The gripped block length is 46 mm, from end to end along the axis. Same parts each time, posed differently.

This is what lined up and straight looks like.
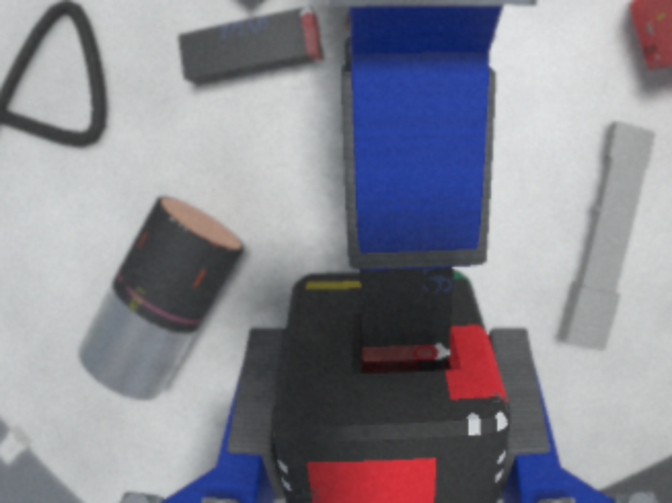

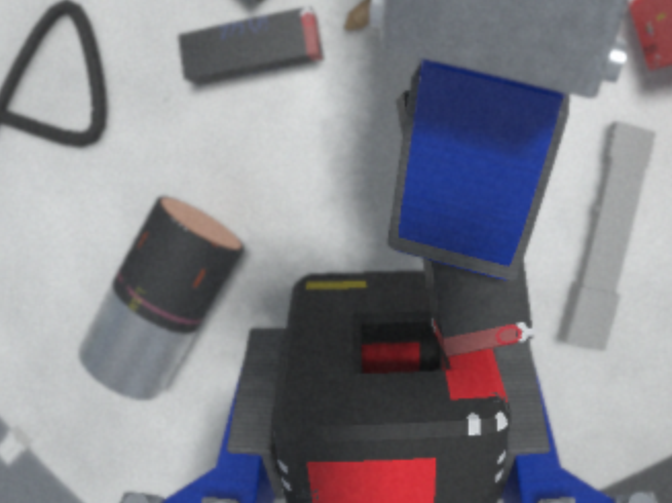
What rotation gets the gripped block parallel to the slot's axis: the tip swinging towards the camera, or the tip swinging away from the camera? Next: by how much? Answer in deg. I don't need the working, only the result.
17 degrees away
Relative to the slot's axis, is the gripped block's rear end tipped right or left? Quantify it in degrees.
11 degrees left
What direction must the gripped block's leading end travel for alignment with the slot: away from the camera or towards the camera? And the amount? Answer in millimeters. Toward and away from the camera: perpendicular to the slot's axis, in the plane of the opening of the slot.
3.6 mm away
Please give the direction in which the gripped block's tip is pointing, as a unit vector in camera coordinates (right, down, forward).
[0.17, 0.98, 0.10]

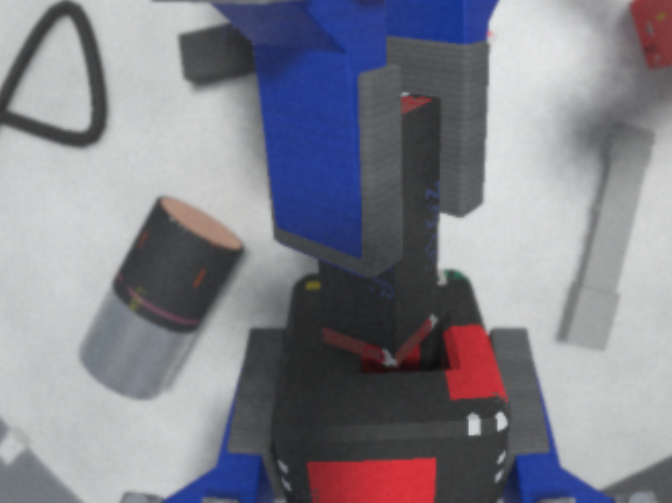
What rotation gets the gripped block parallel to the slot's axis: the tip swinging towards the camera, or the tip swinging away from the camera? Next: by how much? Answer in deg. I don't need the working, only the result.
0 degrees
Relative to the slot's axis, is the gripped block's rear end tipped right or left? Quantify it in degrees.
0 degrees
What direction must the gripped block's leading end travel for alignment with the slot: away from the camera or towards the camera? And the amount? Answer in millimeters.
0.1 mm away
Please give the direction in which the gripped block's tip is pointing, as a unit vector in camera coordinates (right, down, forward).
[0.01, 0.92, 0.40]

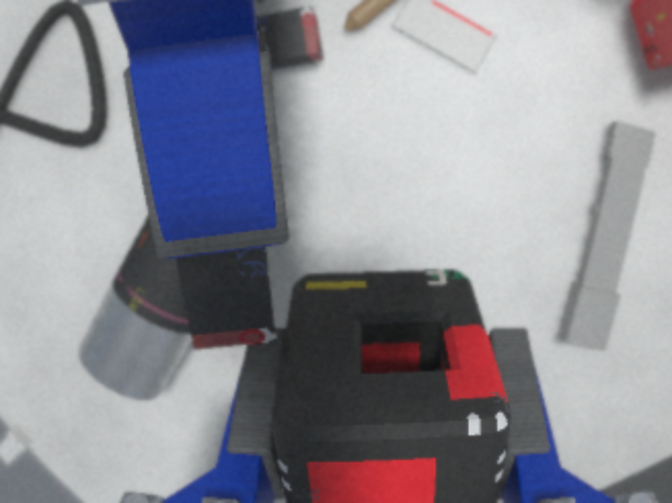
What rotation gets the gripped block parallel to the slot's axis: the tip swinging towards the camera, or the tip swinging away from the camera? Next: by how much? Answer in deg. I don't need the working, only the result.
0 degrees
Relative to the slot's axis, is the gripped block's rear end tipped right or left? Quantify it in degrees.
0 degrees
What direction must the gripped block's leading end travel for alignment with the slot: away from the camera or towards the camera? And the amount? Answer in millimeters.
5.6 mm towards
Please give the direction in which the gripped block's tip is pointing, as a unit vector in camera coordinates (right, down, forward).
[0.01, 0.92, 0.40]

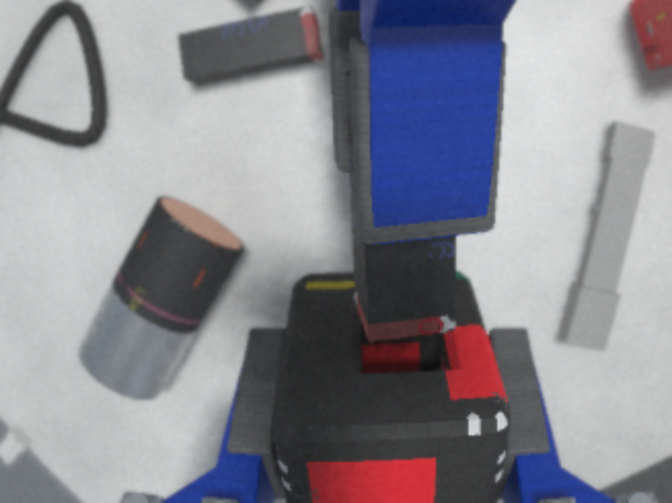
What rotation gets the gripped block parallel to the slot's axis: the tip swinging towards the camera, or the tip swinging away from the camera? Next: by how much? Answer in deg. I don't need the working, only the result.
6 degrees away
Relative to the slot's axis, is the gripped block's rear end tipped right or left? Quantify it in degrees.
1 degree left
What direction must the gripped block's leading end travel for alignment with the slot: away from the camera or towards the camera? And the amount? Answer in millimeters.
0.2 mm away
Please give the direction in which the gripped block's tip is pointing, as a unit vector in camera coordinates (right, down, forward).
[0.02, 0.96, 0.29]
